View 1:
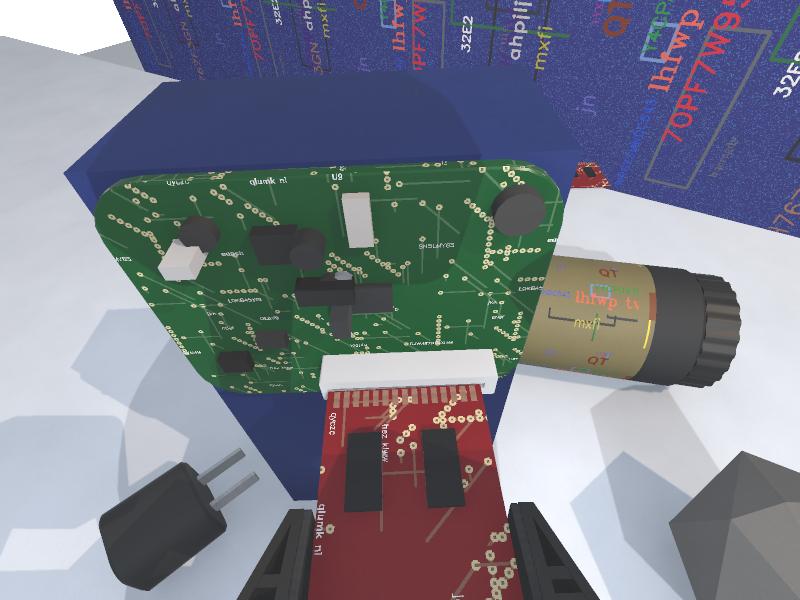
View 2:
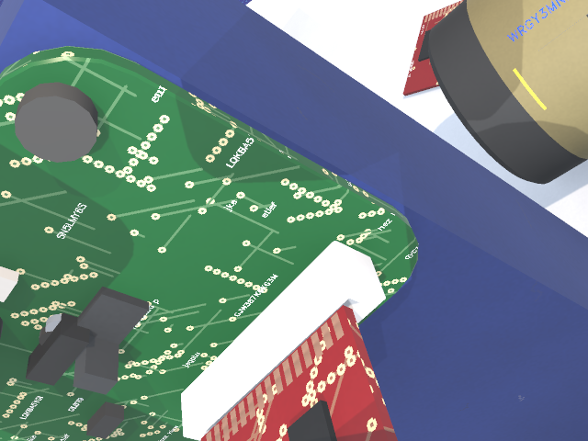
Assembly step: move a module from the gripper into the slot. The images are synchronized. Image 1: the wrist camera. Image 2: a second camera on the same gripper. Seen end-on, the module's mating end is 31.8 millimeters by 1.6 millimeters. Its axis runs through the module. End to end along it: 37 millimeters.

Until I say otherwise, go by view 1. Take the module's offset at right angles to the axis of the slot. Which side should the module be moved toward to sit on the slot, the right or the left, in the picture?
right
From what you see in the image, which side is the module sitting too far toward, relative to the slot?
The left
